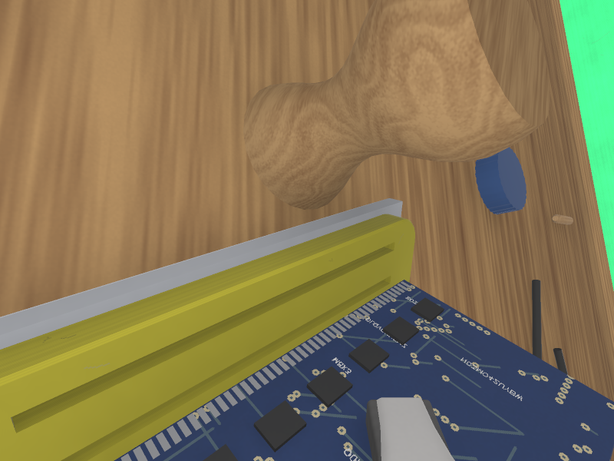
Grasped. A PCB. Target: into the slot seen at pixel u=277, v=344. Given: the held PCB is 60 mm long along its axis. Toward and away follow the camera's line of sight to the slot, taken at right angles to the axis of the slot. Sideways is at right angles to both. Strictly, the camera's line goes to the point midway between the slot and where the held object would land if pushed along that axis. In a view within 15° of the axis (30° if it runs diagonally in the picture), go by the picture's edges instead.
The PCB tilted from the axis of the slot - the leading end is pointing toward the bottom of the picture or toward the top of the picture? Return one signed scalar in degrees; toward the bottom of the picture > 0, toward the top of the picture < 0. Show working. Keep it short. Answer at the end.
Leading end at [297, 347]
10 mm back along its center line: [326, 374]
If it were straight, that would be at [327, 368]
The difference has a component of 4.9 px toward the bottom of the picture
At about 4.58 px/mm, that's 4.9 / 4.58 = 1.1 mm
Its tail end leans asin(1.1 / 10) = 6° that way, so its leading end points toward the top of the picture
So: -6

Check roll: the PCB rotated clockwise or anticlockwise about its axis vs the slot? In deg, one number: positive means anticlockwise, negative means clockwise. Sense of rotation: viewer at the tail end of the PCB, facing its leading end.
1

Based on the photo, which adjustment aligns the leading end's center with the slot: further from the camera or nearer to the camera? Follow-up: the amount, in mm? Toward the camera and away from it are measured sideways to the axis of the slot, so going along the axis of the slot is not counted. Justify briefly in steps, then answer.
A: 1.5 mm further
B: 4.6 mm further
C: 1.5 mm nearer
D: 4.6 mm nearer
Leading end at [297, 347], slot at [277, 344]
Gap along the axis ≈ 2.1 mm
Pushed straight in, it lands at [291, 343]
Its miss has a component of 11.4 px further from the camera
Scale that way ≈ 2.46 px/mm
Offset = 11.4 / 2.46 = 4.6 mm
So: D

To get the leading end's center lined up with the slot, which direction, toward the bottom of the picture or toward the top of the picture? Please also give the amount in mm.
Down, 2.0 mm

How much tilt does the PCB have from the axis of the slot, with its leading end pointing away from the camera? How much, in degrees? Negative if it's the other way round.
-7

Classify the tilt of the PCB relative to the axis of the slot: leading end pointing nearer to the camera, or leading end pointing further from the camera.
Nearer
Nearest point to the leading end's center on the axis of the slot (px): [283, 348]
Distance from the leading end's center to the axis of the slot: 5.0 mm
